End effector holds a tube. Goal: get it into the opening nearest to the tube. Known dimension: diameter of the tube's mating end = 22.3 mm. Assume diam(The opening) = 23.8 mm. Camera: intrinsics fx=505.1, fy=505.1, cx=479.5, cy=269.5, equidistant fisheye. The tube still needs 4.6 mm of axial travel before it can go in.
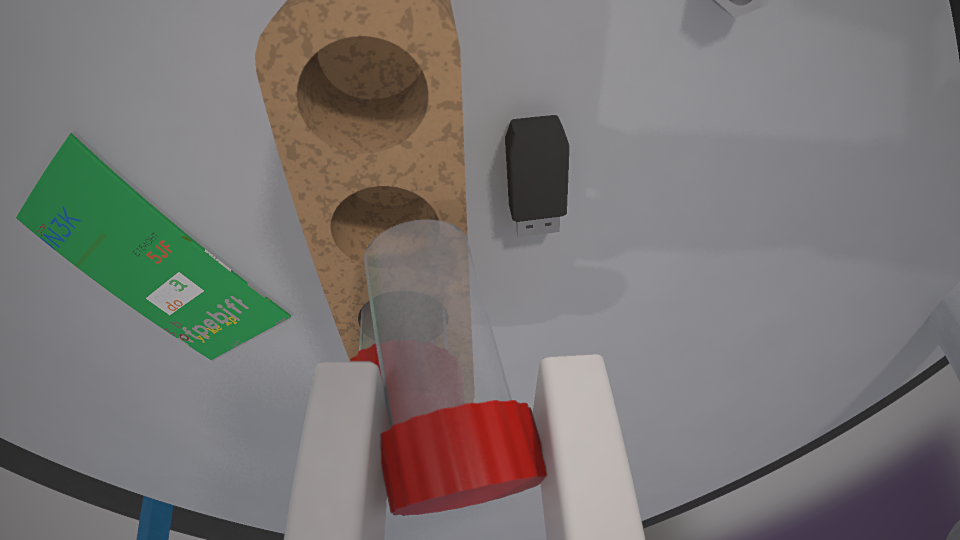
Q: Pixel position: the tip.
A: (415, 249)
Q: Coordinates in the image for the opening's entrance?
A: (385, 230)
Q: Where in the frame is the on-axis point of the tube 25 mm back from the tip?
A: (438, 357)
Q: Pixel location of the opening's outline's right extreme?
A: (439, 230)
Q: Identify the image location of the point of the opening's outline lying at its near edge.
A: (384, 186)
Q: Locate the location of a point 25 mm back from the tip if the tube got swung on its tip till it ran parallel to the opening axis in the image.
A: (418, 346)
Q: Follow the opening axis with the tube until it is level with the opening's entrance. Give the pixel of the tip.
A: (415, 235)
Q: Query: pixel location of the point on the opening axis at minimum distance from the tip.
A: (384, 244)
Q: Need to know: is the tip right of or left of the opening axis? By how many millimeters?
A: 6.6 mm right
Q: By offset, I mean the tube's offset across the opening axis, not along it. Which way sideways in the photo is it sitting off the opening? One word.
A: right
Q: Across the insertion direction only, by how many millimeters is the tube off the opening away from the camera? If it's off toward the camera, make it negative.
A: +1.4 mm
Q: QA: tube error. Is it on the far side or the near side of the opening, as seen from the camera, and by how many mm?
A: Far side, 1.4 mm
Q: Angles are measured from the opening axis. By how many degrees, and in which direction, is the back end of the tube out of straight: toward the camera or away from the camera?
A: 10.6°, away from the camera
